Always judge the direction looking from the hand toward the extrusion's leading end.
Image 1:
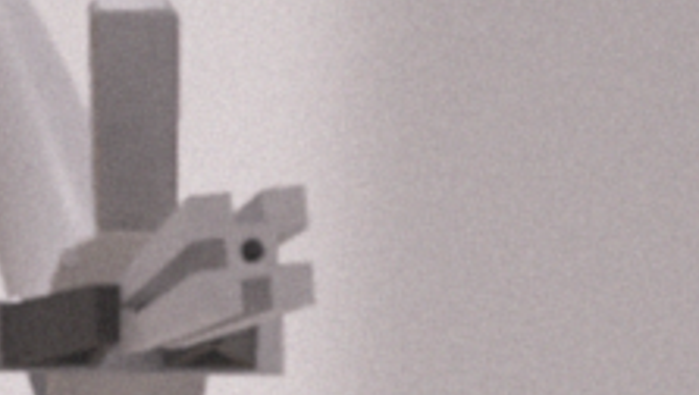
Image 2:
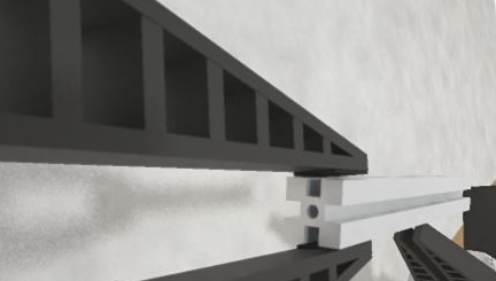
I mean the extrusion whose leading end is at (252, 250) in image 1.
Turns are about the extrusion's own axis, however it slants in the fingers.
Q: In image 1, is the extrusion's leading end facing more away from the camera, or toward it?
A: toward
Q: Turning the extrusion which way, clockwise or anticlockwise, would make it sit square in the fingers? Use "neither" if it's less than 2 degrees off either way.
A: anticlockwise
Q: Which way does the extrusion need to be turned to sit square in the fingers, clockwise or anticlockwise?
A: anticlockwise
